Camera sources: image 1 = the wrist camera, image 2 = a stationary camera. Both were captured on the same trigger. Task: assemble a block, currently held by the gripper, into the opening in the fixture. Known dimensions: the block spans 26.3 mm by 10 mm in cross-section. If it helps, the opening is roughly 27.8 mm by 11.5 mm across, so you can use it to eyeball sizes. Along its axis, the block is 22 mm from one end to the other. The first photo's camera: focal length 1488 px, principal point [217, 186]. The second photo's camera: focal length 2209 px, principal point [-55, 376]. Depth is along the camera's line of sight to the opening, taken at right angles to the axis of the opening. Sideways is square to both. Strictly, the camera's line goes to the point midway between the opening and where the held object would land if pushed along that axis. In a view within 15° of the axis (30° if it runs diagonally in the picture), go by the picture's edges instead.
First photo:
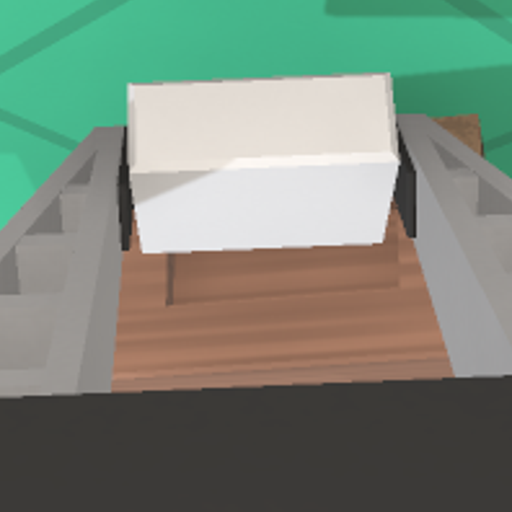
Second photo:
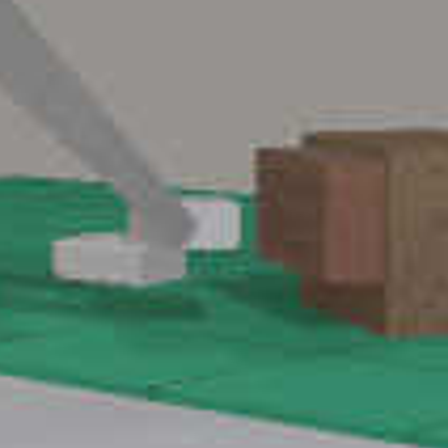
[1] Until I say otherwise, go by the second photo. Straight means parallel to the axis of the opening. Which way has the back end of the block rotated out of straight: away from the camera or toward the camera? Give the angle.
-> Away from the camera, 11.8°
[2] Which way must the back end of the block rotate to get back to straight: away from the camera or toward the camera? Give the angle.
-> Toward the camera, 11.8°
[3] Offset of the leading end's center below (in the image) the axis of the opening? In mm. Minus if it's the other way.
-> +0.1
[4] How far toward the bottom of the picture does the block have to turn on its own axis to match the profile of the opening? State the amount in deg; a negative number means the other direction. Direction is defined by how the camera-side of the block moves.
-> +2.6
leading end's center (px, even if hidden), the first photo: [259, 209]
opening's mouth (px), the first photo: [280, 251]
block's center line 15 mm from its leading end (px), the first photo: [261, 149]
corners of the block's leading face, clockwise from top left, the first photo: [148, 180], [367, 170], [374, 239], [149, 249]
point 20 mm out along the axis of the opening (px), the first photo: [245, 179]
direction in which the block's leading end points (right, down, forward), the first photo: [0.02, 0.42, 0.91]
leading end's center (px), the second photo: [233, 222]
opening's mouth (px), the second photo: [285, 220]
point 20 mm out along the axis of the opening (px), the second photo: [198, 223]
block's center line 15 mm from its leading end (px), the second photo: [164, 222]
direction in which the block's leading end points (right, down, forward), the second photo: [1.00, 0.00, -0.01]
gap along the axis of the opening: 12.1 mm
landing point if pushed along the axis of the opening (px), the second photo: [285, 220]
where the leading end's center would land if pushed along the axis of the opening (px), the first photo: [280, 251]
